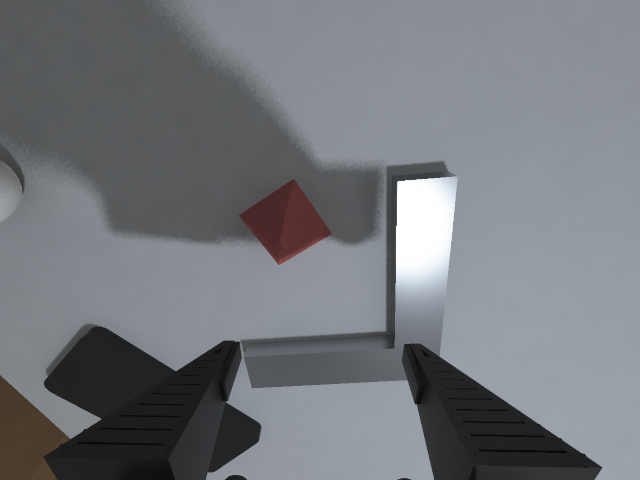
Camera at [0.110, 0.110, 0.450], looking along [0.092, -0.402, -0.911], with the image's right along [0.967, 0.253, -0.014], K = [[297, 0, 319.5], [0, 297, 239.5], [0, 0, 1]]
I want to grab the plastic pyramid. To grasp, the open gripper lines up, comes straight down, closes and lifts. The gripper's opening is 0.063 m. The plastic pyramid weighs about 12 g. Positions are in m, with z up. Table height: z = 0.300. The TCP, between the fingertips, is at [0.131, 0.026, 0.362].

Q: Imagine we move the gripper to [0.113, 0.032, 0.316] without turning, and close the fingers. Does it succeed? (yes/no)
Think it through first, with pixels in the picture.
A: Open fingertips: [229, 268] and [351, 269]
Their height above the table: 0.016 m
Way in: clear.
Between the pads: nothing. They close 0.002 m to the side of it.
Answer: no

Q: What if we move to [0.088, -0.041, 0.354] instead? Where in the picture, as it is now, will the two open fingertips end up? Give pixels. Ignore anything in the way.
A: [137, 419] and [265, 421]

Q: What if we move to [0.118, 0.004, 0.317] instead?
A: [232, 313] and [345, 314]

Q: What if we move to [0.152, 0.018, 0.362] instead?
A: [288, 373] and [443, 375]

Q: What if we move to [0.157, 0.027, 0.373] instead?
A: [304, 384] and [478, 386]

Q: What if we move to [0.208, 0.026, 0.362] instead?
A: [423, 386] and [576, 389]

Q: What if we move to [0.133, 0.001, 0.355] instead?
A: [240, 380] and [382, 383]
